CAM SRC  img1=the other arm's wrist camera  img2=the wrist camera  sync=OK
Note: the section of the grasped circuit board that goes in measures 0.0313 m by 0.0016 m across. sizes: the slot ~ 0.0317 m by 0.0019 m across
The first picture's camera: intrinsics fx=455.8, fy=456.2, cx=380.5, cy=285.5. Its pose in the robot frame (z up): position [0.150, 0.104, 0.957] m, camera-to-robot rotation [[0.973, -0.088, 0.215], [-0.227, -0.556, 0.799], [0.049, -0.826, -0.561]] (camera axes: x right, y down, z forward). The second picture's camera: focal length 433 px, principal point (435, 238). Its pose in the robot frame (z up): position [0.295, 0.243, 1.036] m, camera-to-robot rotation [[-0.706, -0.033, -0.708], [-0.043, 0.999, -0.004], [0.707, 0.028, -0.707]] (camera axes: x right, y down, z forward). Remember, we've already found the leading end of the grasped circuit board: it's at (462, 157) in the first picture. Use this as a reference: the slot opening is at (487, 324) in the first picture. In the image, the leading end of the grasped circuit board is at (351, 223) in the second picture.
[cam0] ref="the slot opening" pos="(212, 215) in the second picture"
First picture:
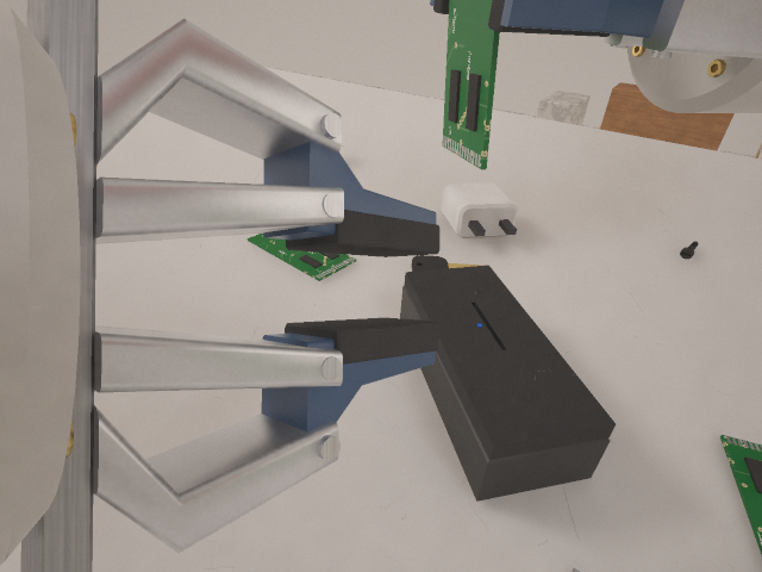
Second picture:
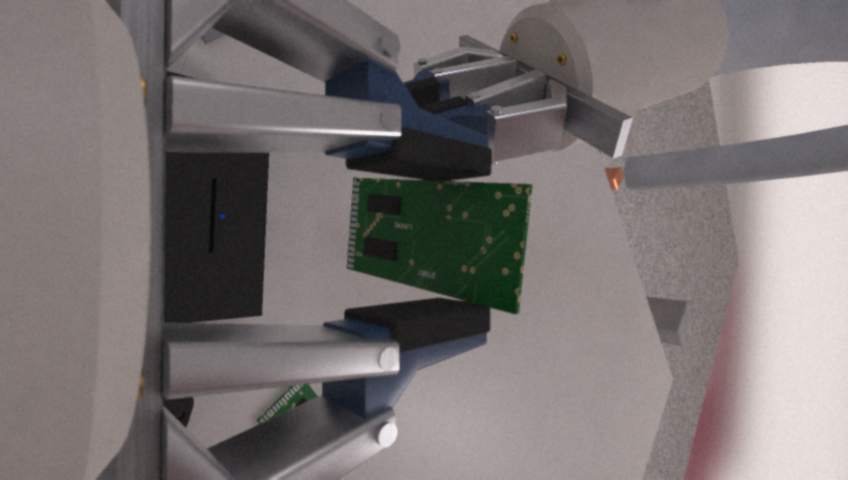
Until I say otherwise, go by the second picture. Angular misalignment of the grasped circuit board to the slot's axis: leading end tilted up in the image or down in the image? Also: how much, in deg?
up, 5°

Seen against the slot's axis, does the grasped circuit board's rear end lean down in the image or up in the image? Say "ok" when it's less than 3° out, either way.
down

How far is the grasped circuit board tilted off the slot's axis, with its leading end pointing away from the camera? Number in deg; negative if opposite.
-2

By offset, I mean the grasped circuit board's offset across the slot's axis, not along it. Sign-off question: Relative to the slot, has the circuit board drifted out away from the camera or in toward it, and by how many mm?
Out away from the camera, 21.8 mm

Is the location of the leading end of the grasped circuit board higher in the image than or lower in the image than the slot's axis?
lower

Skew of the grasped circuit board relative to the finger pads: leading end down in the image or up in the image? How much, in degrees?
up, 6°

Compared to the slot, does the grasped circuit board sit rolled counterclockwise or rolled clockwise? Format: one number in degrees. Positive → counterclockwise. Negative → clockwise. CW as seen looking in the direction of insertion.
1
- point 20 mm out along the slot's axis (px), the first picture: (497, 284)
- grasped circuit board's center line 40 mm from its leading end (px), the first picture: (472, 12)
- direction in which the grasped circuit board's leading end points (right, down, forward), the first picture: [0.02, 0.87, 0.50]
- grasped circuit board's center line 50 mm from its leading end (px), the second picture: (464, 240)
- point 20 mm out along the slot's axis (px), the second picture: (230, 215)
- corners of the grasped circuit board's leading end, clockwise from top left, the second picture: (352, 177), (356, 178), (349, 268), (346, 268)
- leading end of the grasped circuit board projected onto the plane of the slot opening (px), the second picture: (263, 223)
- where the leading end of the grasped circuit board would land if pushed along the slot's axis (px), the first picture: (436, 327)

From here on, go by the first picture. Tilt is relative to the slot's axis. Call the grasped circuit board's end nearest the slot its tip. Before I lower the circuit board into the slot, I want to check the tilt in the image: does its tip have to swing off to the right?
No
